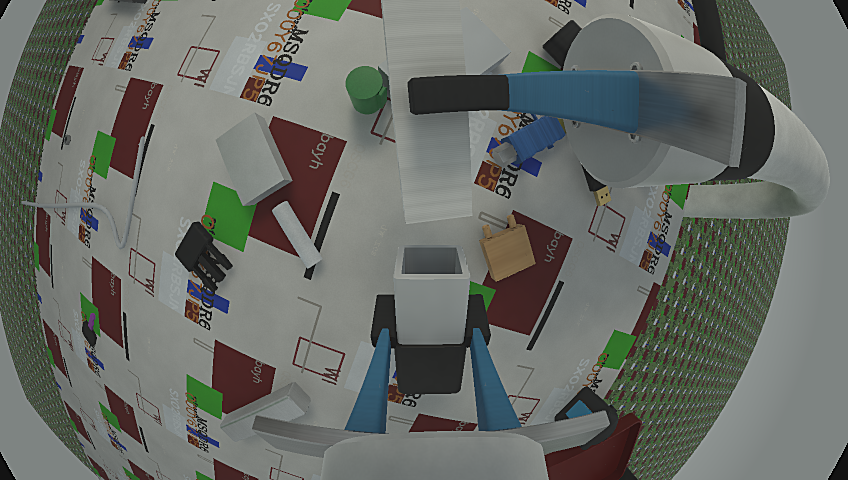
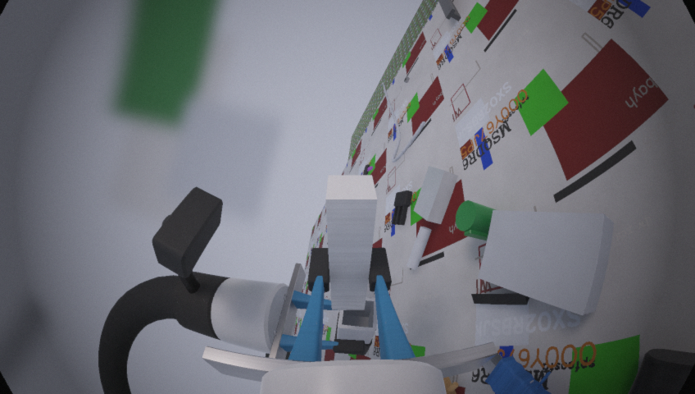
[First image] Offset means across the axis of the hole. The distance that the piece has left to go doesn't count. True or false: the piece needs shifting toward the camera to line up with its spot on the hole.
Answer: False

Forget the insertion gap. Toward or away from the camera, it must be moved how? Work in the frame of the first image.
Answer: Away from the camera

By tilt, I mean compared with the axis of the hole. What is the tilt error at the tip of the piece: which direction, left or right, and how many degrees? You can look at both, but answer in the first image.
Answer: Right, 5°

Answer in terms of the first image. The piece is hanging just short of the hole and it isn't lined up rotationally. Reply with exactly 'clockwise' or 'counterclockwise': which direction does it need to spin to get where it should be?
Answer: clockwise

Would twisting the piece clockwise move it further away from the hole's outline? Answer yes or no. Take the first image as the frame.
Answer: No

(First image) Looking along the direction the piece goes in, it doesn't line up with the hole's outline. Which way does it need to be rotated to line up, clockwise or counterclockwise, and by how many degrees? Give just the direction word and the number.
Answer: clockwise 7

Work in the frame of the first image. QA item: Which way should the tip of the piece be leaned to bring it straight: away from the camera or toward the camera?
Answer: The tip should be leaned 3° toward the camera.

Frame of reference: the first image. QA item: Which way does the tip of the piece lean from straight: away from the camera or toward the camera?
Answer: The tip leans 3° away from the camera.

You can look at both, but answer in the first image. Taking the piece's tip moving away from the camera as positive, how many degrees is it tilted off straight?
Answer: 3°

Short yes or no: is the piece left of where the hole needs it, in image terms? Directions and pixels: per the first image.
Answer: No
